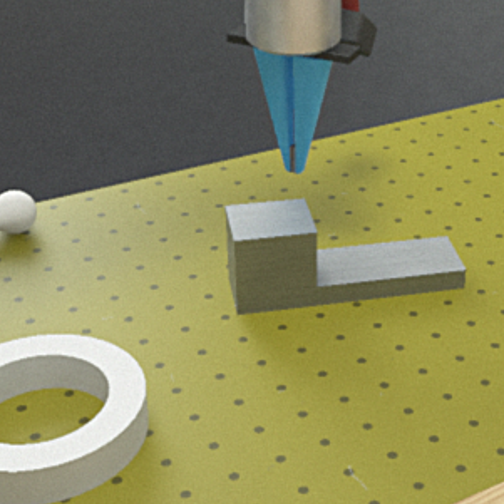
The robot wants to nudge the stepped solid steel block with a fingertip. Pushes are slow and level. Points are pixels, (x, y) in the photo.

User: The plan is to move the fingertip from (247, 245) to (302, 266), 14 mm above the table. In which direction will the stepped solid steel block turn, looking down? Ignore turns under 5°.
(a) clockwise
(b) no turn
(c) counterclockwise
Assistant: c
